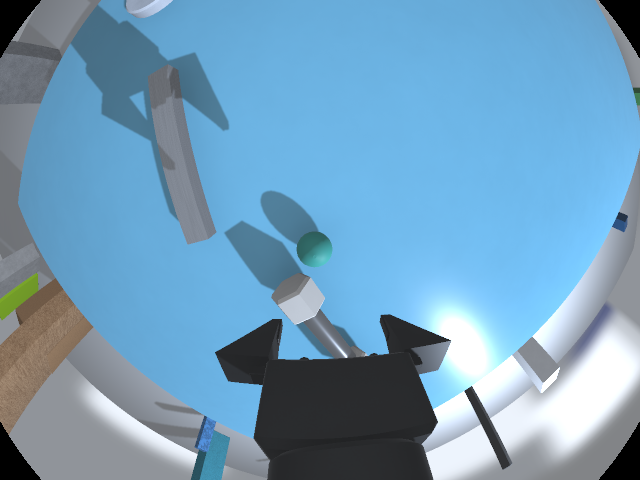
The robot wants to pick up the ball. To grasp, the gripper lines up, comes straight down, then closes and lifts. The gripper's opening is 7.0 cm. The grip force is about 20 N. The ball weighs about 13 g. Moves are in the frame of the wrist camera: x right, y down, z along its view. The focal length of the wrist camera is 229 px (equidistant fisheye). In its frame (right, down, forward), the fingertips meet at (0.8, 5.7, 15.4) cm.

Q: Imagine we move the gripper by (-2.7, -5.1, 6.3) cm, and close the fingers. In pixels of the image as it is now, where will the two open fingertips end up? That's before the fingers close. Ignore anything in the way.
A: (264, 247) and (337, 245)

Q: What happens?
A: It's held firmly, and lifts cleanly.

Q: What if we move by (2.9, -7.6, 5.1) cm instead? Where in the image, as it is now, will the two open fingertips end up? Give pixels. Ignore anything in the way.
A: (322, 220) and (396, 219)

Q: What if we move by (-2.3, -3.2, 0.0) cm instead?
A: (249, 276) and (349, 275)

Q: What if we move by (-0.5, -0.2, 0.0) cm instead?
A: (275, 319) and (373, 316)

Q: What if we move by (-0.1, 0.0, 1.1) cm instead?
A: (283, 317) and (375, 313)
